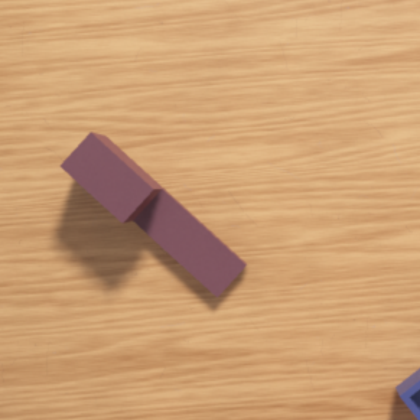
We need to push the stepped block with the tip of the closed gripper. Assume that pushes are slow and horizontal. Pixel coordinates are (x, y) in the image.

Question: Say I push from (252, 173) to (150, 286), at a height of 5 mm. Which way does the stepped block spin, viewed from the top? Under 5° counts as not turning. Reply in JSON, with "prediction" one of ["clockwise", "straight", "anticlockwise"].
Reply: {"prediction": "clockwise"}
